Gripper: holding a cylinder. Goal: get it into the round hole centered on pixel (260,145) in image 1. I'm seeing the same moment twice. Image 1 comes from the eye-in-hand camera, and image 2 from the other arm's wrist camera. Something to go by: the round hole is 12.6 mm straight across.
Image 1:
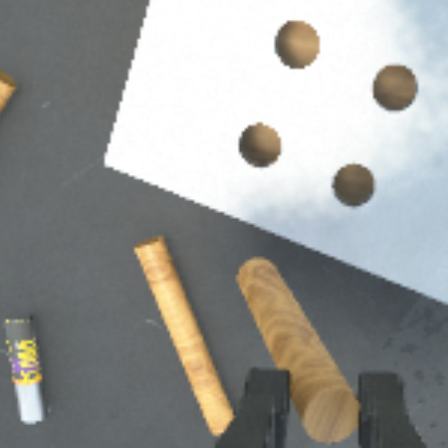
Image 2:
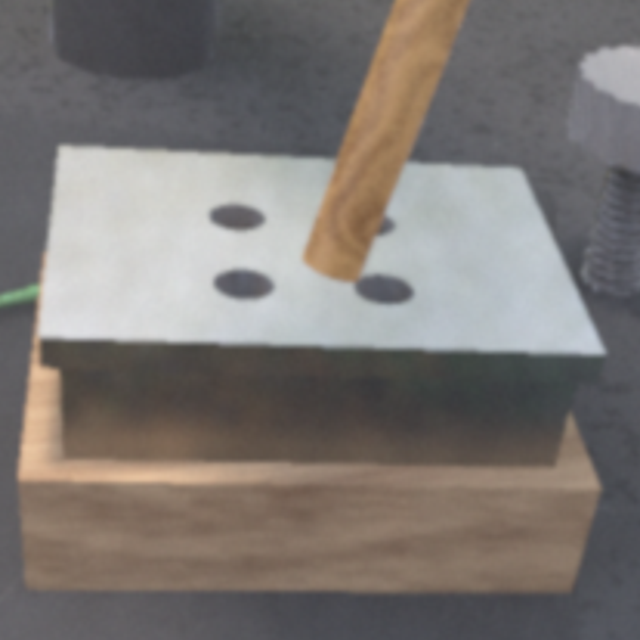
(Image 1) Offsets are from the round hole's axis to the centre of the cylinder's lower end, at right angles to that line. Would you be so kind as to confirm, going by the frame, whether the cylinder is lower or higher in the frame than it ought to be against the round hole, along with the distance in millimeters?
Lower, 32.2 mm

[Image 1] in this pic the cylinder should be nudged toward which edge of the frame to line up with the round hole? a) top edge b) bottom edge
a

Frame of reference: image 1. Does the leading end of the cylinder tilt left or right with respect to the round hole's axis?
left

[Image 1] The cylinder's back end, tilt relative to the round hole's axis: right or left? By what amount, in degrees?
right, 16°
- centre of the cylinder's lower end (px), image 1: (257, 277)
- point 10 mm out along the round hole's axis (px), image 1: (255, 151)
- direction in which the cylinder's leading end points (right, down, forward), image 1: [-0.26, -0.40, 0.88]
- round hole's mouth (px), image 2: (243, 284)
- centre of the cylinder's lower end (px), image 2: (330, 267)
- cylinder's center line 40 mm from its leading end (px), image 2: (416, 43)
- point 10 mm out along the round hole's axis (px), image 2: (246, 239)
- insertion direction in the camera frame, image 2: [-0.10, 0.74, 0.66]
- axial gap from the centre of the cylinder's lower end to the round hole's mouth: 20.8 mm
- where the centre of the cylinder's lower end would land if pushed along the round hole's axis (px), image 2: (320, 366)
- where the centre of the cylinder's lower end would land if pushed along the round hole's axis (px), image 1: (265, 255)

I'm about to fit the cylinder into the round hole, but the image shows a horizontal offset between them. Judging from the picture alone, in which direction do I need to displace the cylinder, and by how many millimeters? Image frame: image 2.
Left, 16.1 mm.

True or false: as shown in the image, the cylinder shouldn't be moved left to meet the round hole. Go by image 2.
False

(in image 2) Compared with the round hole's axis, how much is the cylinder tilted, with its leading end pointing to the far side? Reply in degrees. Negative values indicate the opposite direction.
-7

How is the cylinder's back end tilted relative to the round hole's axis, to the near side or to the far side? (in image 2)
far side
